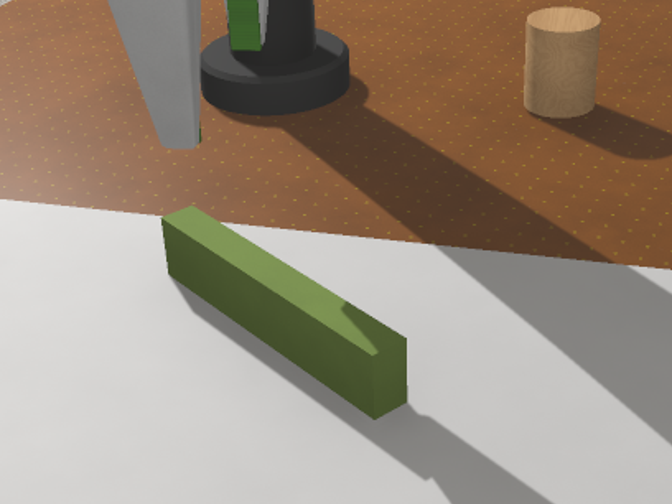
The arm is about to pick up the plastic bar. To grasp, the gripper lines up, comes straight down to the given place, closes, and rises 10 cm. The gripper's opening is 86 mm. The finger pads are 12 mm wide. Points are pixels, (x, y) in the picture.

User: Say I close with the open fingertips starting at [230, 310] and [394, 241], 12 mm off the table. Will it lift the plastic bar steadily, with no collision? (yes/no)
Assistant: yes
